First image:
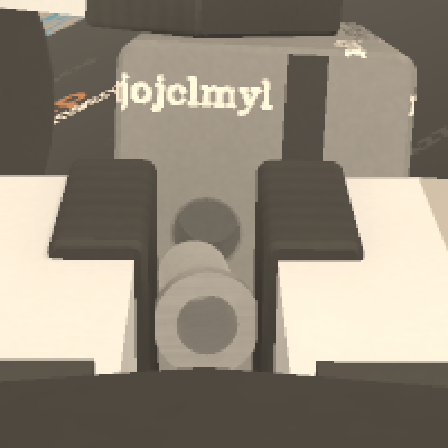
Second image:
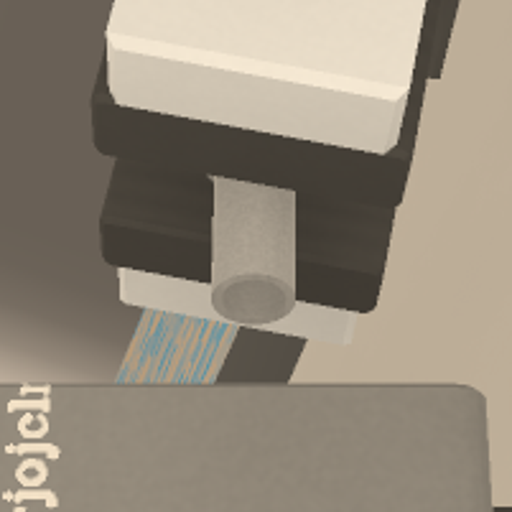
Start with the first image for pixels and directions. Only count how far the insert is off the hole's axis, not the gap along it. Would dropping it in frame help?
No
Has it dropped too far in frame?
Yes
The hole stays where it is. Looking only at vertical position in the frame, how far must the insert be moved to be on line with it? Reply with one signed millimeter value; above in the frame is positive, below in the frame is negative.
+1.7 mm
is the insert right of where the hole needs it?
no
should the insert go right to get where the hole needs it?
yes
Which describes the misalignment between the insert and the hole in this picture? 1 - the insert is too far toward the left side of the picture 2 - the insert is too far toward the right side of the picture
1
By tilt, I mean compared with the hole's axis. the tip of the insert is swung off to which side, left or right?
left
